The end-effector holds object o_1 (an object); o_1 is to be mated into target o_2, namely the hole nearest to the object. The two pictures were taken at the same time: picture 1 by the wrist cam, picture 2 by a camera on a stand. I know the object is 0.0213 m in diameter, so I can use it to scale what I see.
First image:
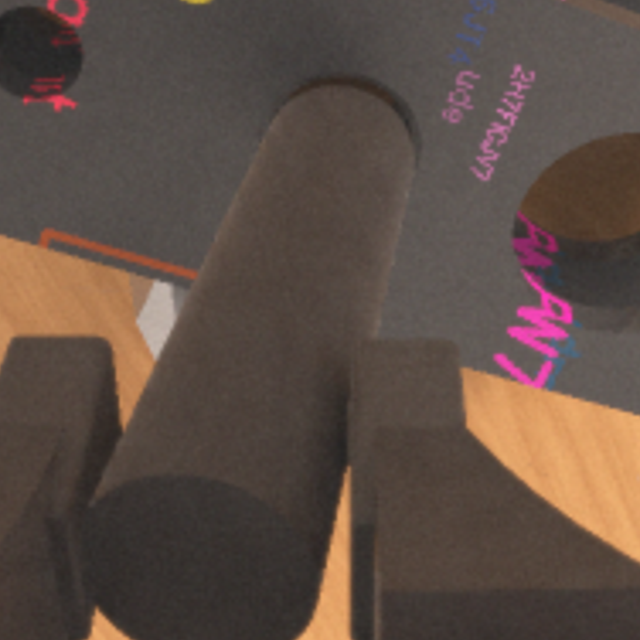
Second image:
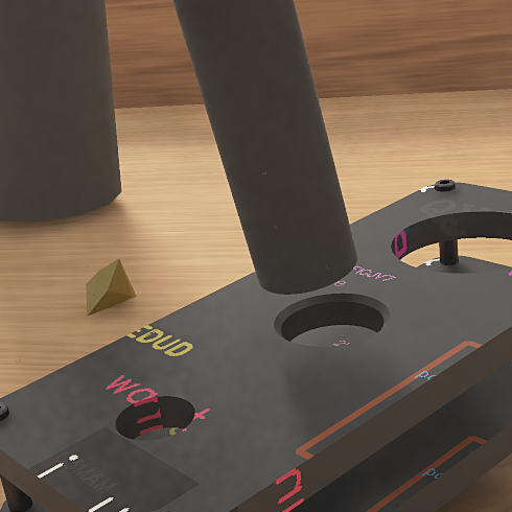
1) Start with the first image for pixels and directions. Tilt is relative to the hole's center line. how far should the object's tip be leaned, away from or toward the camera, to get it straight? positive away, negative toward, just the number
-4.7°
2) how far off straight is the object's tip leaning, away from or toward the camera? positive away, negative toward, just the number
+4.7°
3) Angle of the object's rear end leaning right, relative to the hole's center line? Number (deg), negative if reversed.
-7.0
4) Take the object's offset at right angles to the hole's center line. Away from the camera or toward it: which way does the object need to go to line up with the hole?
away
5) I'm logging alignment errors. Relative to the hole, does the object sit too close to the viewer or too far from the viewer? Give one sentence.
It sits too close to the viewer.
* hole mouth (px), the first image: x=339, y=146
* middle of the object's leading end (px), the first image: x=339, y=157
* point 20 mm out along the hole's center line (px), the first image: x=337, y=213
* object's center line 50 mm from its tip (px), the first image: x=276, y=334
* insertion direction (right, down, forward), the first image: [-0.07, -0.55, 0.83]
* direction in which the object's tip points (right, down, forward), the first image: [0.05, -0.48, 0.88]
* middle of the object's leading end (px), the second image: x=307, y=267
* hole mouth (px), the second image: x=331, y=318
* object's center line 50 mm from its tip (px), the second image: x=244, y=39
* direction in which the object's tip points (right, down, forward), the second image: [0.30, 0.85, 0.43]
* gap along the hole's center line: 11.6 mm
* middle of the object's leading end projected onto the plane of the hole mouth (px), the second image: x=313, y=316
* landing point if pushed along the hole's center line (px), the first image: x=340, y=120
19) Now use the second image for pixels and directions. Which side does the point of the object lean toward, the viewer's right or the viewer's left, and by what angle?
The viewer's right, 7.5°
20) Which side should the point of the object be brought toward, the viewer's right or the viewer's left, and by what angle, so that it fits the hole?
The viewer's left, 7.5°
